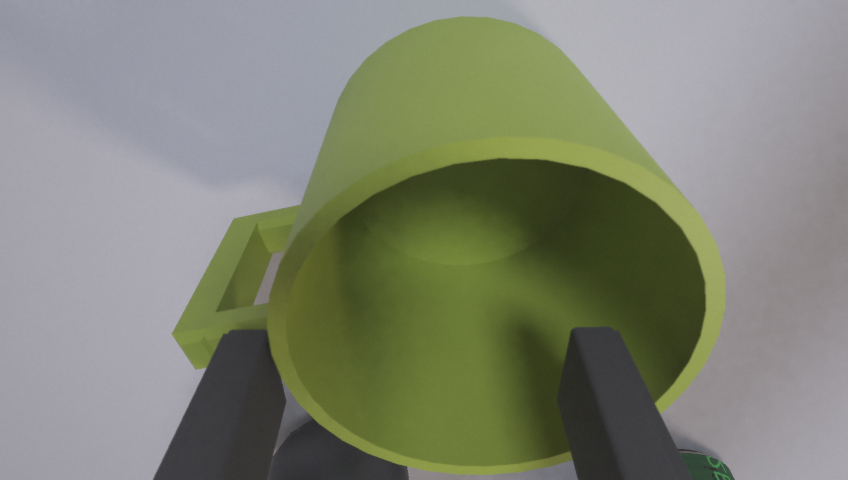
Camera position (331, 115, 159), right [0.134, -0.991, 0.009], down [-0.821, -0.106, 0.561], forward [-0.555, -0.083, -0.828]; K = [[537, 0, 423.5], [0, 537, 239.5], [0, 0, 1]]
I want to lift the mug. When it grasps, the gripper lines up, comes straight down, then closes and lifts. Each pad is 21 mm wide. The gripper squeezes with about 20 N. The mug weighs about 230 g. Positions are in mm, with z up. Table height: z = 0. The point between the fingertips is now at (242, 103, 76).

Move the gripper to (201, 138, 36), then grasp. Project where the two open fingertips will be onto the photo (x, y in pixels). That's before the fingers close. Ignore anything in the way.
(196, 350) and (392, 349)

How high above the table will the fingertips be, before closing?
36 mm

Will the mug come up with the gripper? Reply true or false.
false
